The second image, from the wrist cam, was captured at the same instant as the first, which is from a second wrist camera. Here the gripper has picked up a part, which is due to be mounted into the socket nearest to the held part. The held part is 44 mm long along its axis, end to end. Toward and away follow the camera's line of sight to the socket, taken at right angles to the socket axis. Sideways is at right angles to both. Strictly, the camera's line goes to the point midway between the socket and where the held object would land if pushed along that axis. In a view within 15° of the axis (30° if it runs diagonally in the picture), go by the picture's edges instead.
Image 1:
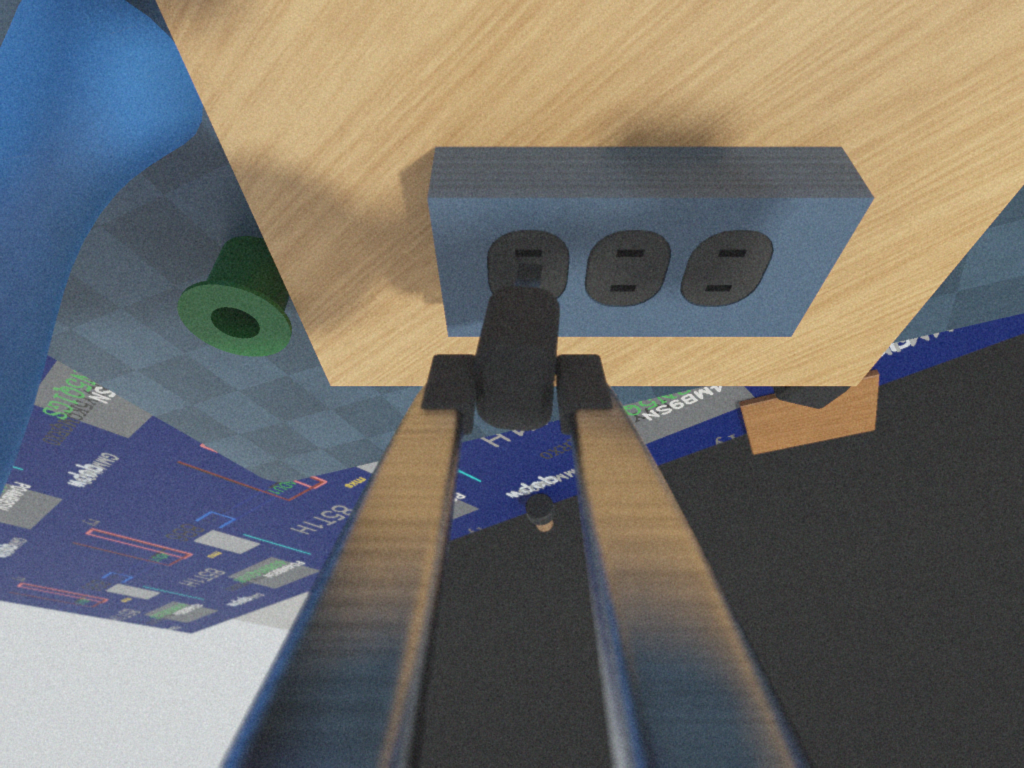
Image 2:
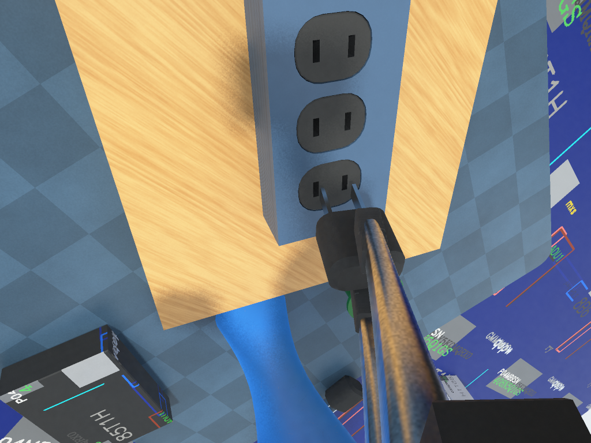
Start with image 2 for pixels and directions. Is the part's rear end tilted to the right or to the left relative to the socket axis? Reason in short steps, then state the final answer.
Tip at [337, 191]
20 mm back along its center line: [350, 226]
If it were straight, that would be at [360, 220]
The difference has a component of 11.5 px to the left
At about 2.76 px/mm, that's 11.5 / 2.76 = 4.2 mm
Its rear end leans asin(4.2 / 20) = 12° that way, so its tip points to the right
Answer: left
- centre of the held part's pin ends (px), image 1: [530, 286]
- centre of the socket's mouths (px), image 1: [527, 271]
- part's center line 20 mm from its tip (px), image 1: [523, 330]
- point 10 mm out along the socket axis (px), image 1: [528, 296]
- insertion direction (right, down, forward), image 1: [0.00, -0.80, 0.59]
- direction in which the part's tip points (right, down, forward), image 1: [0.10, -0.68, 0.73]
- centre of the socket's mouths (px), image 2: [330, 185]
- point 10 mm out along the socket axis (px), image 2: [340, 199]
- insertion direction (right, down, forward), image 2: [-0.35, -0.57, 0.74]
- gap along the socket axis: 5.2 mm
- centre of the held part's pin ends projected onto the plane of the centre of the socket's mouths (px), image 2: [331, 184]
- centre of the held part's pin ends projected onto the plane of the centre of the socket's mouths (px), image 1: [530, 272]

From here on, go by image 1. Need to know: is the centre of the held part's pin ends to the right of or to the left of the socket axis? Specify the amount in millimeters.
0.6 mm right

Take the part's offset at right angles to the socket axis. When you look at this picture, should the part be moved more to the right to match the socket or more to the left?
left

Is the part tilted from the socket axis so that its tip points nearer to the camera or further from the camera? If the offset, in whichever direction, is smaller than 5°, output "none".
further

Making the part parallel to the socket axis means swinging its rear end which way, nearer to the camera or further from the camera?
further
